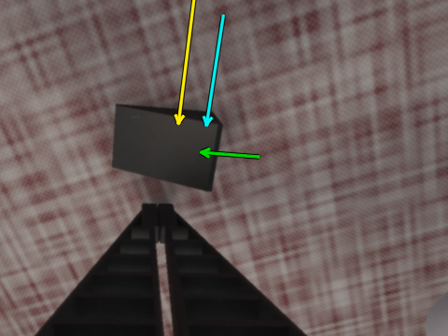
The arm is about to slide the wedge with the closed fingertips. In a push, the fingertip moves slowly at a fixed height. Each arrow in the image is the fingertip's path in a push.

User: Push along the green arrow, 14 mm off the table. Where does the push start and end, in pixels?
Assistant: From (258, 156) to (201, 152)

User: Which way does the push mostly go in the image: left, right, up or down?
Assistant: left

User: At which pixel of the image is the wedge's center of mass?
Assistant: (174, 145)

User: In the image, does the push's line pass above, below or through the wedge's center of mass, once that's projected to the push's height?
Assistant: Through it

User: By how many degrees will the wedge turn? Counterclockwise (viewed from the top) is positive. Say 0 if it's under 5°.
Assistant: 0
